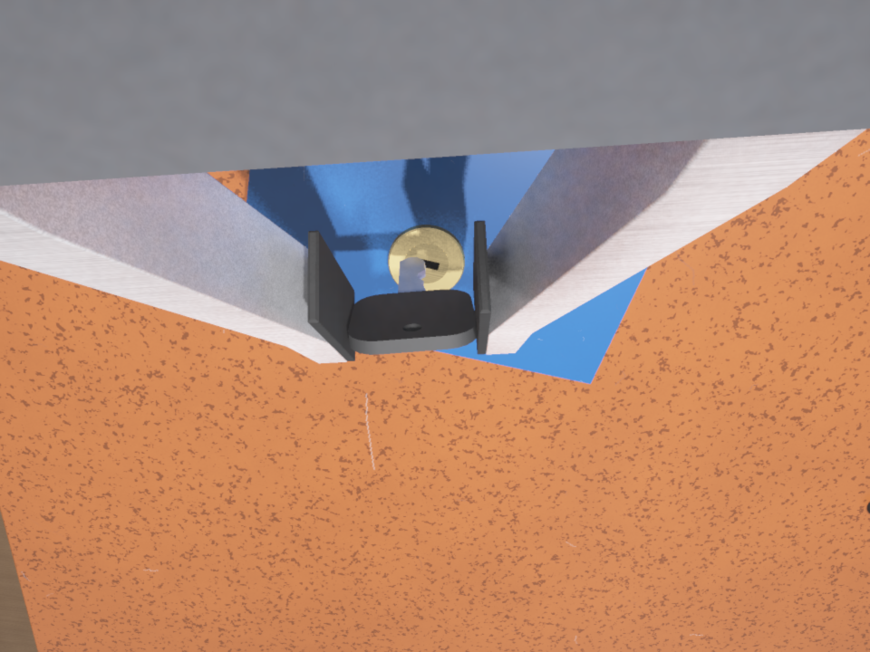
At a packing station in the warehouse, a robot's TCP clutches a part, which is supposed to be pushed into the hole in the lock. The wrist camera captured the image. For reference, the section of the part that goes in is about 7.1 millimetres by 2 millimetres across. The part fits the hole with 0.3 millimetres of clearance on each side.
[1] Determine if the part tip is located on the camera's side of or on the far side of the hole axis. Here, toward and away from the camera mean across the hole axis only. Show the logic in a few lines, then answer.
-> Tip at (412, 260), hole at (426, 263)
Gap along the axis ≈ 6.8 mm
Pushed straight in, it lands at (413, 250)
Its miss has a component of 12.8 px towards the camera
Scale that way ≈ 3.08 px/mm
Offset = 12.8 / 3.08 = 4.2 mm
Answer: camera's side
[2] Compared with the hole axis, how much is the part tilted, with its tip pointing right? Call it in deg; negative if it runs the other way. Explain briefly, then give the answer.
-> Tip at (412, 260)
50 mm back along its center line: (412, 332)
If it were straight, that would be at (404, 363)
The difference has a component of 6.4 px right
At about 4.7 px/mm, that's 6.4 / 4.7 = 1.4 mm
Its back end leans asin(1.4 / 50) = 2° that way, so its tip points left
Answer: -2
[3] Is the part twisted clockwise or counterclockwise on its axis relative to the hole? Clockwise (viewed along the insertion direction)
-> counterclockwise
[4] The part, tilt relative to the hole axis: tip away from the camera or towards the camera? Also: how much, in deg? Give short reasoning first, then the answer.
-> If it were straight, the part would be seen about 26° from end-on
It's seen about 17° from end-on
Its back end leans 26 - 17 = 9° towards the camera, so its tip points away from the camera
Answer: away, 9°
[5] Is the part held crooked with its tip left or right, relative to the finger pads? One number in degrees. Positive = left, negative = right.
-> 3
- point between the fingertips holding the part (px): (414, 322)
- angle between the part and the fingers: 38°
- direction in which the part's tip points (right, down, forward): [-0.03, -0.40, 0.92]
